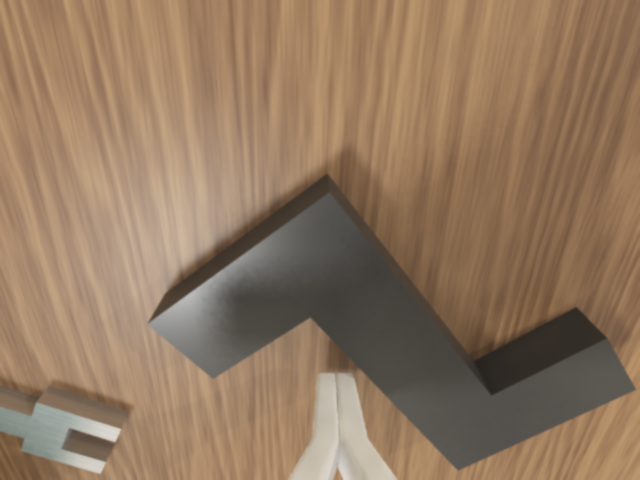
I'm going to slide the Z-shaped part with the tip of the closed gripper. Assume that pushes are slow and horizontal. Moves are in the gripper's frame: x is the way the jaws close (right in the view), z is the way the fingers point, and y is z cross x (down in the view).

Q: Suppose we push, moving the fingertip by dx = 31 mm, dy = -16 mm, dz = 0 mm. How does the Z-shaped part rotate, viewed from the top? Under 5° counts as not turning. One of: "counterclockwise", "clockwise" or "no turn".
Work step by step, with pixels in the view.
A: The push goes from [334, 389] to [432, 354].
In the view, it goes mostly right.
The center of mass is at [401, 341]. Projected to the push's height, it's at [402, 347].
The push's line passes below the center of mass.
Pushing right, below the center of mass, turns it counterclockwise.
Answer: counterclockwise

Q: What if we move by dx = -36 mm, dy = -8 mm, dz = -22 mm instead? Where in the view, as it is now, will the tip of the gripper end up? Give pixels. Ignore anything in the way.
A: [210, 428]
